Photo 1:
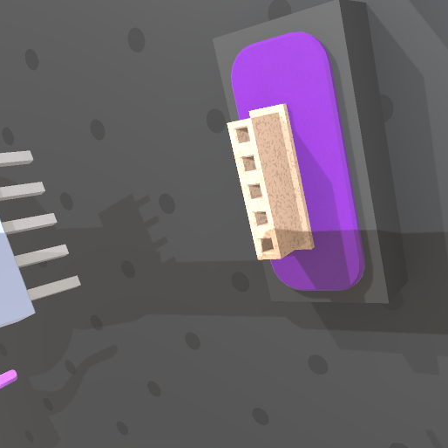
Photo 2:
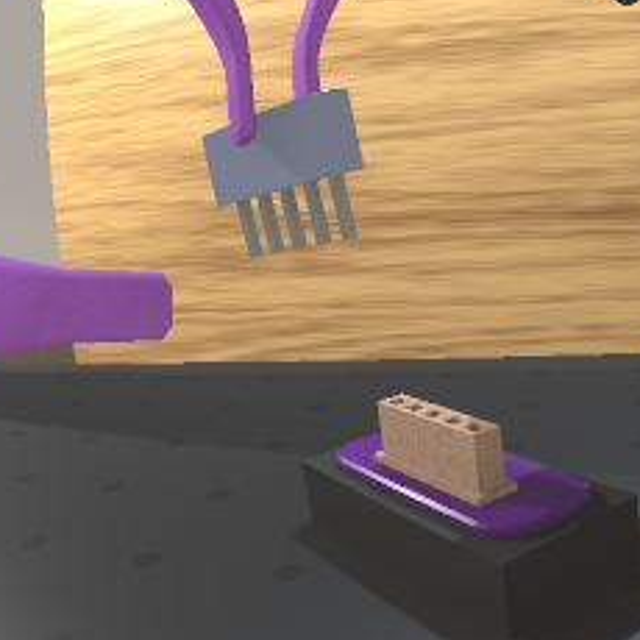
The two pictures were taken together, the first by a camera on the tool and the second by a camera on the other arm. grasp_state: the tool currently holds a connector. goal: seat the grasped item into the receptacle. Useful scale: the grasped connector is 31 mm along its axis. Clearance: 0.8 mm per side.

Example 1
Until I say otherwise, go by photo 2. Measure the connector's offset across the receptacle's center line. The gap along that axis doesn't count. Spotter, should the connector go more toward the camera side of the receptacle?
No
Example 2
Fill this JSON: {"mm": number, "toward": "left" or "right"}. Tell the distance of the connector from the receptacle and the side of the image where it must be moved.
{"mm": 27.5, "toward": "right"}
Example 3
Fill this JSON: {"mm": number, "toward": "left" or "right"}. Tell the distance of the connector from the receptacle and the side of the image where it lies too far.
{"mm": 27.5, "toward": "left"}
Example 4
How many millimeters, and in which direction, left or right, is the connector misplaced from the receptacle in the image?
27.5 mm, left
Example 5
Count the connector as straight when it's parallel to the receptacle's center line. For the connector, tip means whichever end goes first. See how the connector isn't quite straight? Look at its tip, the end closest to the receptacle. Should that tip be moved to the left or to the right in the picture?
Left
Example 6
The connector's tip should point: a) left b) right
a
